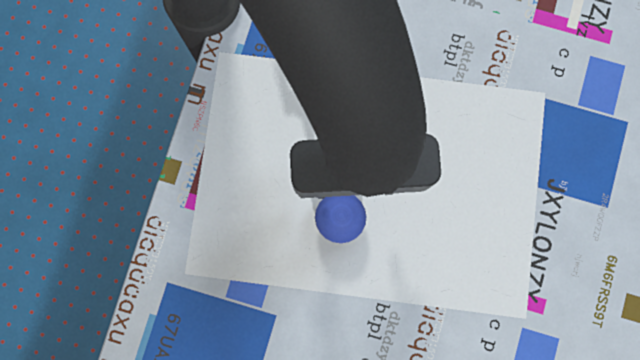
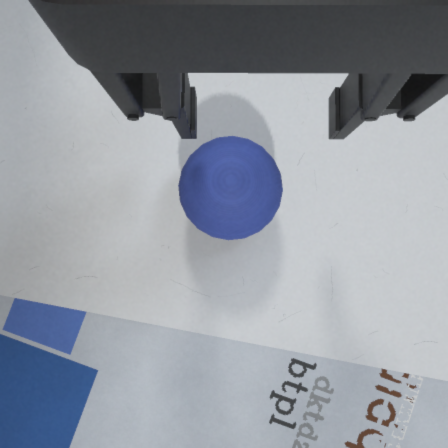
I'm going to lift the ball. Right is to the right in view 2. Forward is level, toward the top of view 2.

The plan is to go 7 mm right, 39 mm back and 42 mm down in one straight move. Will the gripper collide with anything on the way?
Yes.
